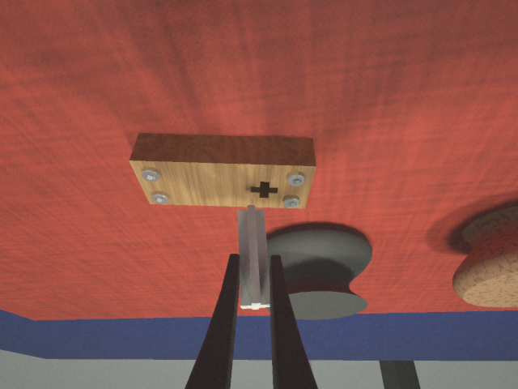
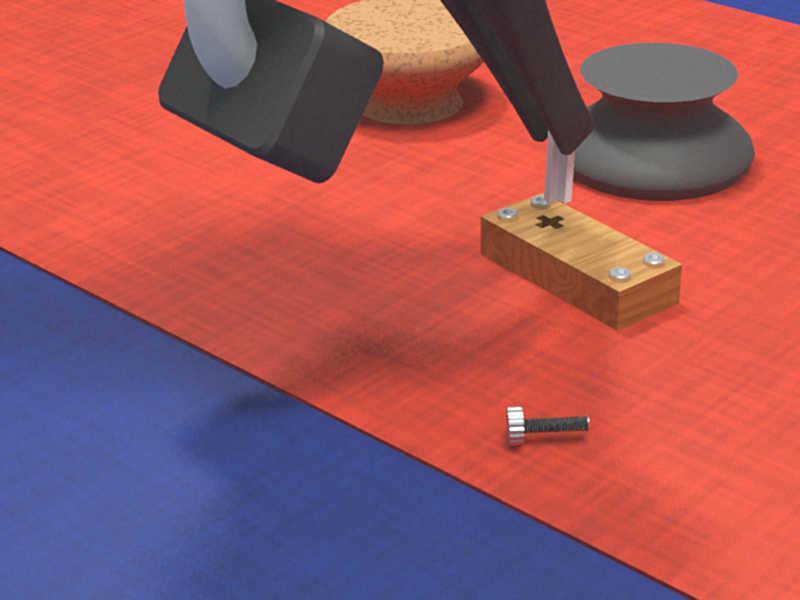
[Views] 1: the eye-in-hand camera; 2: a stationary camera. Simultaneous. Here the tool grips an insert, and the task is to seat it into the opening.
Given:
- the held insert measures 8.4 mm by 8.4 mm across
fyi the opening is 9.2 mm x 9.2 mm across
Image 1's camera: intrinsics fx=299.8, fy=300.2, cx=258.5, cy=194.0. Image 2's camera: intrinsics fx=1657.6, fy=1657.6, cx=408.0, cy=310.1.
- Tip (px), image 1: x=250, y=210
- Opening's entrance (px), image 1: x=264, y=190
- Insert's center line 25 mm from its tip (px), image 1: x=255, y=290
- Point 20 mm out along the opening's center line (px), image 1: x=263, y=243
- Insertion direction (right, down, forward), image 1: [0.02, -0.81, 0.59]
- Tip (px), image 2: x=557, y=199
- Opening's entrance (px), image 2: x=549, y=221
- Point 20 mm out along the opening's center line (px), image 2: x=551, y=158
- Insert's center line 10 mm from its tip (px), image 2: x=559, y=165
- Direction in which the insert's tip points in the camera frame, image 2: [-0.03, 0.93, 0.37]
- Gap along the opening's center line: 9.2 mm
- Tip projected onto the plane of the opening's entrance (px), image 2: x=556, y=228
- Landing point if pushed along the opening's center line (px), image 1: x=251, y=187

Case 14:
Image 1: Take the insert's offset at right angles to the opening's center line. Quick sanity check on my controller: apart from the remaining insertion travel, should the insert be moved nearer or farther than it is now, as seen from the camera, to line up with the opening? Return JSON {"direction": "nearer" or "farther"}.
{"direction": "farther"}

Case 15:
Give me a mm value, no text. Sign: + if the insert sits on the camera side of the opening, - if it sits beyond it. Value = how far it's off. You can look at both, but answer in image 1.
1.3

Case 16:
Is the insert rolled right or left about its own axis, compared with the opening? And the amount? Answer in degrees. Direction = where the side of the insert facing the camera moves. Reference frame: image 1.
0 degrees

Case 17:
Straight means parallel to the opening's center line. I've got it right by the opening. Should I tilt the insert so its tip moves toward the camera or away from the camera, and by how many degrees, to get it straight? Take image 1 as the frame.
Tip away from the camera, 7°

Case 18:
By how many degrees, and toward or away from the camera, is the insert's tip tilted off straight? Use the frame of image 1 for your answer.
7 degrees, toward the camera.

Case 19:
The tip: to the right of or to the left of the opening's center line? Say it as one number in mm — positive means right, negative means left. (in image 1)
-4.3

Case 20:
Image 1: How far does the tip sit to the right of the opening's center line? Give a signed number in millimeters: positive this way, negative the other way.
-4.3

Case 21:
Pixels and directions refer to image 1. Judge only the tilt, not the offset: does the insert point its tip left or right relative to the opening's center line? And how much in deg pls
Left, 5 degrees

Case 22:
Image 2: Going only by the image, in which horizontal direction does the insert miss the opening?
Rightward
